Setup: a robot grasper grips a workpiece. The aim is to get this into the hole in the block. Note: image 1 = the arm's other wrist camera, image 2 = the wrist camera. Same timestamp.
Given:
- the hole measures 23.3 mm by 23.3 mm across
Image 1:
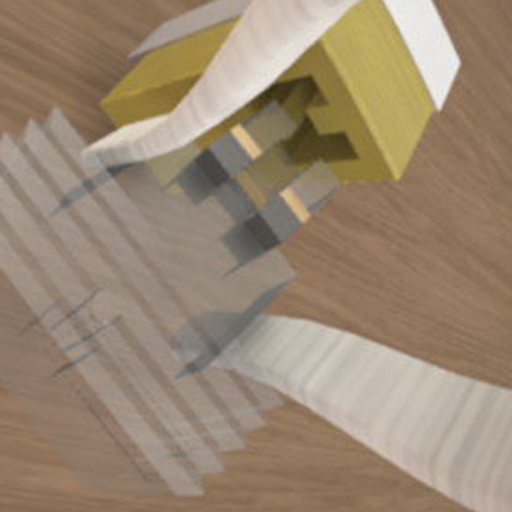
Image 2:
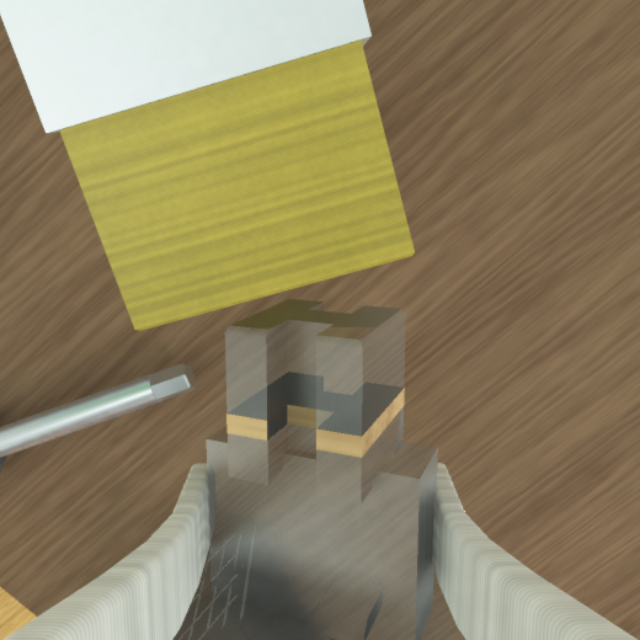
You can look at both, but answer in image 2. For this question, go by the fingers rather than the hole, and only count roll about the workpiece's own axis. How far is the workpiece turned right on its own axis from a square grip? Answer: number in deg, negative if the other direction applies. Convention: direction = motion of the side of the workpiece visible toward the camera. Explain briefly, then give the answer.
Across its tip, its midline runs from (262, 310) to (383, 322)
Square in the fingers, that would run from (254, 316) to (385, 316)
So it's rolled about 23° left
Answer: -23
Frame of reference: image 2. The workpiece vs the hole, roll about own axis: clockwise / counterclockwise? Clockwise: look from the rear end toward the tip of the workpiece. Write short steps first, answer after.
Across its tip, its midline runs from (262, 310) to (383, 322)
Matched to the hole, that would run from (254, 316) to (386, 316)
So it's rolled about 22° counterclockwise
Answer: counterclockwise
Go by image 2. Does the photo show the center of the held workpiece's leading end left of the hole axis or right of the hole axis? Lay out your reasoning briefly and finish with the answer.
Tip at (320, 316), hole at (284, 260)
Gap along the axis ≈ 10.8 mm
Pushed straight in, it lands at (301, 254)
Its miss has a component of 18.3 px right
Scale that way ≈ 6.36 px/mm
Offset = 18.3 / 6.36 = 2.9 mm
Answer: right
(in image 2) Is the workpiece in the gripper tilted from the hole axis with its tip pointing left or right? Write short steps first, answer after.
Tip at (320, 316)
50 mm back along its center line: (320, 594)
If it were straight, that would be at (396, 569)
The difference has a component of 78.8 px left
At about 5.63 px/mm, that's 78.8 / 5.63 = 14.0 mm
Its rear end leans asin(14.0 / 50) = 16° that way, so its tip points right
Answer: right
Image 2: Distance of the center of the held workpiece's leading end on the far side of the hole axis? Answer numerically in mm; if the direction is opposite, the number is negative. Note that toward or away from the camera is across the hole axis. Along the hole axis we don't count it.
+0.6
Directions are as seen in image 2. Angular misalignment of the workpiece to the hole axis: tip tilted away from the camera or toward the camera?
away
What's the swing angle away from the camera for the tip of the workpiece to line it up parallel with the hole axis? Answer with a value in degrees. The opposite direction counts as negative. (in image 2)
-3
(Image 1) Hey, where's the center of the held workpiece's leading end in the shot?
(279, 165)
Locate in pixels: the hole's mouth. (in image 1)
(297, 124)
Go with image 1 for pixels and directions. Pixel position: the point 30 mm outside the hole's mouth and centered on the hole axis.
(232, 216)
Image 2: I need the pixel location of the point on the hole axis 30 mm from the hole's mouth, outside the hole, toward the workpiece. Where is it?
(335, 427)
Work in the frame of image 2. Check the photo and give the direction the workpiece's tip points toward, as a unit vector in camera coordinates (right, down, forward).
[0.00, -0.98, -0.18]
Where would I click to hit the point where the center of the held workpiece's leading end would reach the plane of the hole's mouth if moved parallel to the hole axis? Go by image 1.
(300, 134)
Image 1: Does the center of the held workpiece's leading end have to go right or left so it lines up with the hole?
left
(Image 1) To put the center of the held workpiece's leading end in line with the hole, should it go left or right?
left
